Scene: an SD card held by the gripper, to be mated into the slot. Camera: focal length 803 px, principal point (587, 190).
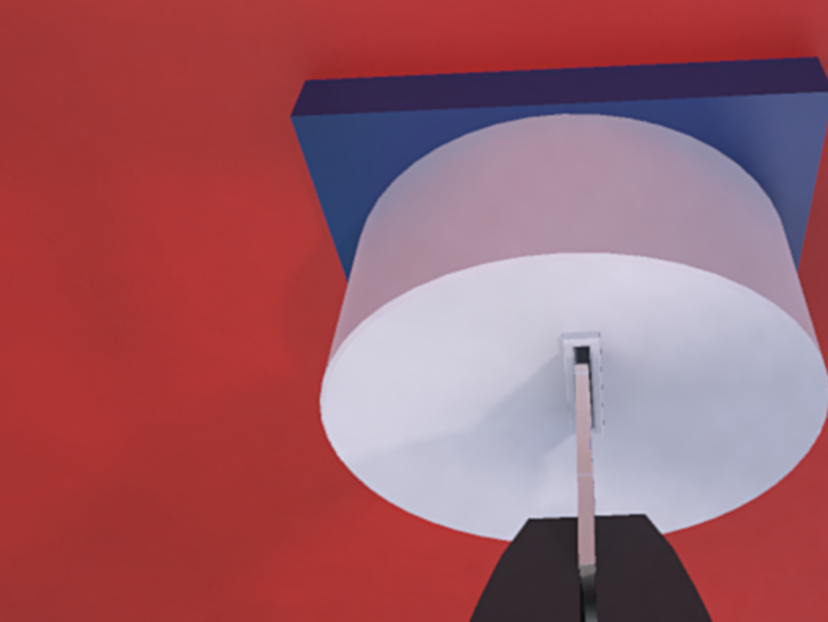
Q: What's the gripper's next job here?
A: It's lined up and straight, so guide it straight in.
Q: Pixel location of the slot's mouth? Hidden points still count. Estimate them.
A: (584, 391)
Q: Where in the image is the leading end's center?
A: (584, 405)
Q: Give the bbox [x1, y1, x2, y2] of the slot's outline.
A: [573, 347, 594, 430]
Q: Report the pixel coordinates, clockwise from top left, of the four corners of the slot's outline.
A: (573, 347), (589, 347), (594, 429), (579, 430)
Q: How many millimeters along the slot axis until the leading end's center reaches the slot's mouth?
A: 3 mm
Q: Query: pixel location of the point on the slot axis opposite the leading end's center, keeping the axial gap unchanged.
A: (584, 406)
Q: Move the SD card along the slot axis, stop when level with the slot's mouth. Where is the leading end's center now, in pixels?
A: (583, 391)
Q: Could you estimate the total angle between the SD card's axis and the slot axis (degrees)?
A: 0°
